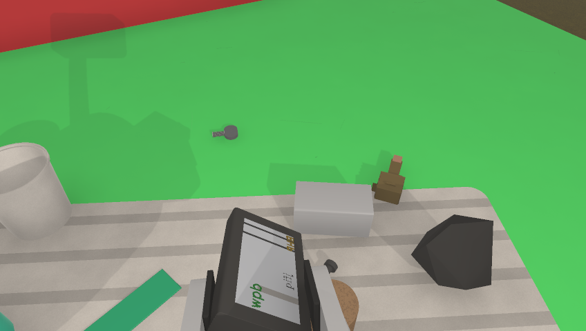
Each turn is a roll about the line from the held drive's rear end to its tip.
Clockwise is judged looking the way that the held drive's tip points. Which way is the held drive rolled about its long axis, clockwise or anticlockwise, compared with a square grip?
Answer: Clockwise
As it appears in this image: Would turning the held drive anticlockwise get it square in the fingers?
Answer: Yes
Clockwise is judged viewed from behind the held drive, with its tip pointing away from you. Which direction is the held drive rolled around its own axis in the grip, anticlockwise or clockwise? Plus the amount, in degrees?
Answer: 29.8 degrees clockwise
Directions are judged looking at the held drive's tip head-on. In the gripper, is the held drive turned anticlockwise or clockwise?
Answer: Anticlockwise
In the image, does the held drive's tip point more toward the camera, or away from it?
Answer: Away
